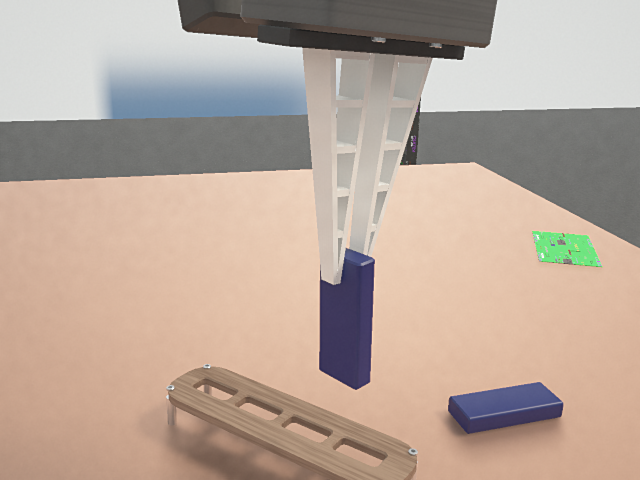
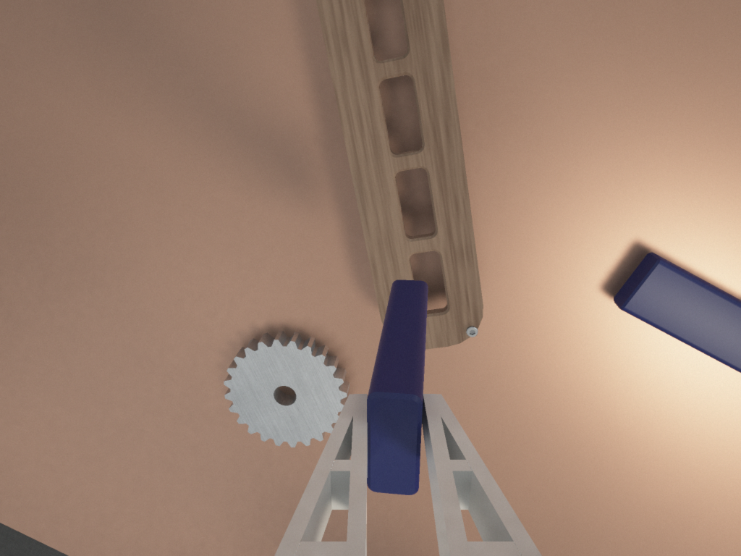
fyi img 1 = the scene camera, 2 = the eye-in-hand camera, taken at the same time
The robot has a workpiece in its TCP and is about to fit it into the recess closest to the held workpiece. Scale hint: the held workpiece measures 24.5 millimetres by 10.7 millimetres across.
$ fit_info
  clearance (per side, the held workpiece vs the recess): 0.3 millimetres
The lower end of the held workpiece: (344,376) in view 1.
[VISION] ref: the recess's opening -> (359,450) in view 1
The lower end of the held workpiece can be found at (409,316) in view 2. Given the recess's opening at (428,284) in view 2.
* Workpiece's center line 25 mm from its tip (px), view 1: (345,327)
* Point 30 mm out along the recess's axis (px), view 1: (361,396)
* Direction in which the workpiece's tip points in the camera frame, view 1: [-0.01, 0.93, 0.36]
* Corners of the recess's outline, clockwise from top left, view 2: (408,255), (438,250), (448,312), (419,316)
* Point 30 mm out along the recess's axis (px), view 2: (429,318)
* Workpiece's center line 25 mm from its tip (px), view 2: (404,358)
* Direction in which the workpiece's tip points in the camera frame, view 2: [0.12, -0.36, 0.93]
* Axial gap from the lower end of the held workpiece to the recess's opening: 40.6 mm
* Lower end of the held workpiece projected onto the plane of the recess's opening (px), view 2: (411,270)
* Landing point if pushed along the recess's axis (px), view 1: (341,451)
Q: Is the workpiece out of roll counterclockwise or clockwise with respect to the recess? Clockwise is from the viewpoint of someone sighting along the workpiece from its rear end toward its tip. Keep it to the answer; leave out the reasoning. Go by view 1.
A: Clockwise
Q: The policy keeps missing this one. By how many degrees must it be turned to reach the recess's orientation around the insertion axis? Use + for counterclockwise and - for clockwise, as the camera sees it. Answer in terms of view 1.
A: 11°
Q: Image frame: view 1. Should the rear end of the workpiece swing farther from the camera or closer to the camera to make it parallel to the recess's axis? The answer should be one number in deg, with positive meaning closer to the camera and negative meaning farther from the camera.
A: -1
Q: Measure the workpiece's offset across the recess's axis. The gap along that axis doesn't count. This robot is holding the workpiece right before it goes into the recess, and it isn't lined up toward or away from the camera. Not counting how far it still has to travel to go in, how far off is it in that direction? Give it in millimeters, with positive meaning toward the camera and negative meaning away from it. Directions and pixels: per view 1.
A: +1.4 mm
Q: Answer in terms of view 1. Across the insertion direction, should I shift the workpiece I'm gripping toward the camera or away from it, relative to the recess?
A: I should shift it away from the camera.
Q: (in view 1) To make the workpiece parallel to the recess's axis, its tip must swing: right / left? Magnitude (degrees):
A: 1 deg left
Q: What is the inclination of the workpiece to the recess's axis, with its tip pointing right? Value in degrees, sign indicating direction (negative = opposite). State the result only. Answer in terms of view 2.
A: 1
